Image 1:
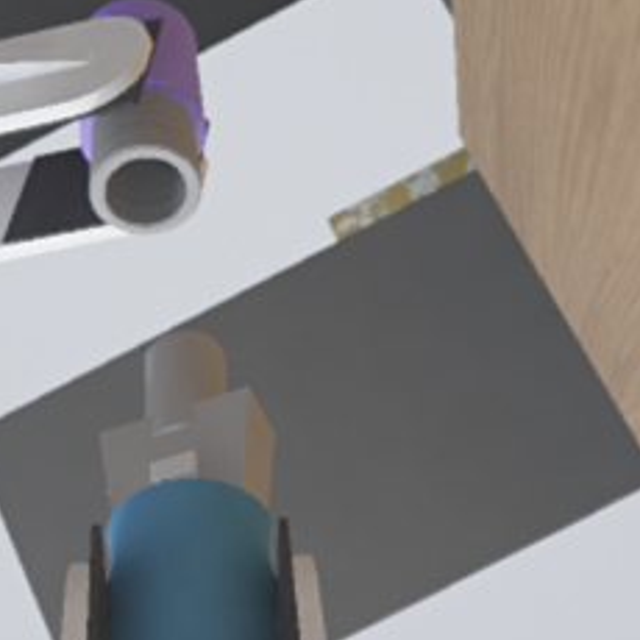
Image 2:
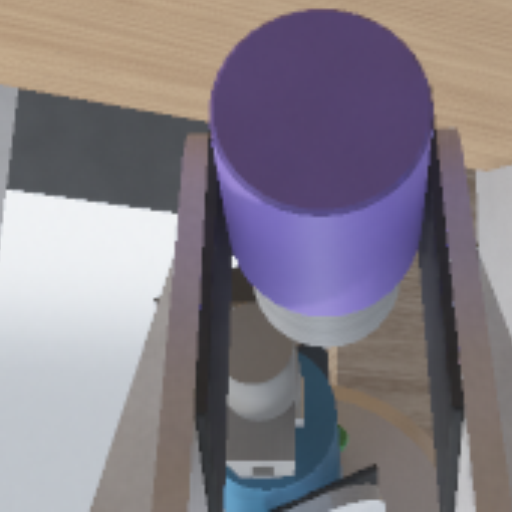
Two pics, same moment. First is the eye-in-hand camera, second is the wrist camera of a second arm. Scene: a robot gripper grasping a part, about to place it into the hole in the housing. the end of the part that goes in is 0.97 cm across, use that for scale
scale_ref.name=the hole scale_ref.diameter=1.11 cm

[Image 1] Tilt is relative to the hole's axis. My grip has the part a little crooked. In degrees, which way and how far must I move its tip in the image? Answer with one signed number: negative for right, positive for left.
2°
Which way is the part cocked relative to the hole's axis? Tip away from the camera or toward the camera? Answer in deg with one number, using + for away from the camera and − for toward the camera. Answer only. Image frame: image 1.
0
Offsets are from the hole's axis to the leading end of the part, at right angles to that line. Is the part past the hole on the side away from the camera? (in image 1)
Yes
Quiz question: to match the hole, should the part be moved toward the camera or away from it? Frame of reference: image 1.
Toward it
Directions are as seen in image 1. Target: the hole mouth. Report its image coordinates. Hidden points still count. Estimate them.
x=146, y=192
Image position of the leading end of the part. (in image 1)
x=184, y=358
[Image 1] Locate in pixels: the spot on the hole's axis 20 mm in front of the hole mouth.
x=152, y=289
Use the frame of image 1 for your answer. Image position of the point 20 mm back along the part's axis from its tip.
x=188, y=480
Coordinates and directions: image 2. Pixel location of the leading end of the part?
x=253, y=342
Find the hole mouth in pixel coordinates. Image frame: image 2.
x=326, y=272
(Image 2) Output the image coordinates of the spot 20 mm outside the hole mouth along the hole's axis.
x=328, y=334
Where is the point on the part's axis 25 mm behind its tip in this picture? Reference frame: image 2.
x=266, y=409
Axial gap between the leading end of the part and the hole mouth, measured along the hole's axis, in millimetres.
24.0 mm
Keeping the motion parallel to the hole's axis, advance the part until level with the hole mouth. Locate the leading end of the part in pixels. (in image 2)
x=240, y=268
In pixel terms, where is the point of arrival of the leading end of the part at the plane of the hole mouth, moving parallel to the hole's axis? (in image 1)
x=175, y=237
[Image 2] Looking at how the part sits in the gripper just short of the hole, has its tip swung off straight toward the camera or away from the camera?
Its tip has swung 2° away from the camera.
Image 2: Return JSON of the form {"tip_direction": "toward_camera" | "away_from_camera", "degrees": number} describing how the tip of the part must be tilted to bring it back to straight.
{"tip_direction": "toward_camera", "degrees": 2}
